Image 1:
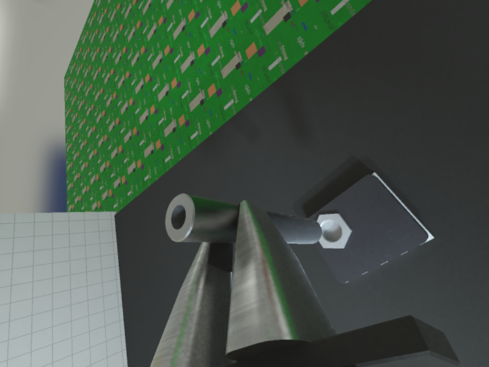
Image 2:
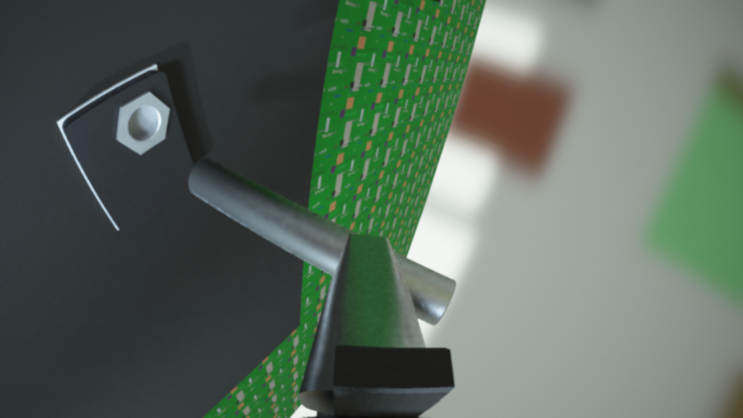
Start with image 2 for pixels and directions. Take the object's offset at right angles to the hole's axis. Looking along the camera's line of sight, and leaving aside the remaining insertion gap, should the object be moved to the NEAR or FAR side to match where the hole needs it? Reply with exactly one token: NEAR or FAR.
NEAR
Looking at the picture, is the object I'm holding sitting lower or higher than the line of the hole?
lower
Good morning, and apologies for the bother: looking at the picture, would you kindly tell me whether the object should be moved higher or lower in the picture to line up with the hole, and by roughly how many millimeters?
Higher, by 6.9 mm
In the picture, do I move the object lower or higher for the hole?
Move it higher in the picture.
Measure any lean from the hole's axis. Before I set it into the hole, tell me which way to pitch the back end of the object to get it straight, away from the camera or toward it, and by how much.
Toward the camera by 7°
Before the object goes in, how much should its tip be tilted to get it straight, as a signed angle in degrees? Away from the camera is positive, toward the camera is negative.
+7°
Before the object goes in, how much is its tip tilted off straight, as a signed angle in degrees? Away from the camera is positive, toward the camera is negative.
-7°
